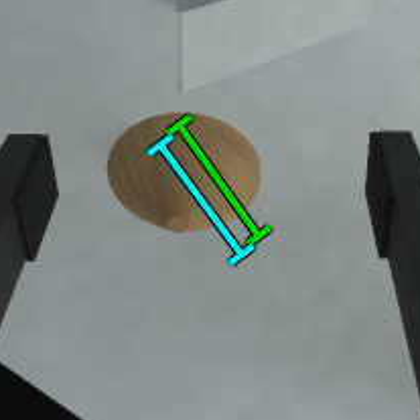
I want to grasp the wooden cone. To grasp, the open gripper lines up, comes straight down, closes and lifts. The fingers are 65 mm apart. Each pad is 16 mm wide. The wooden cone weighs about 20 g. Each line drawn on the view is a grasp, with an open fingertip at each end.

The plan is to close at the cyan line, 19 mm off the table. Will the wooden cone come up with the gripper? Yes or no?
No
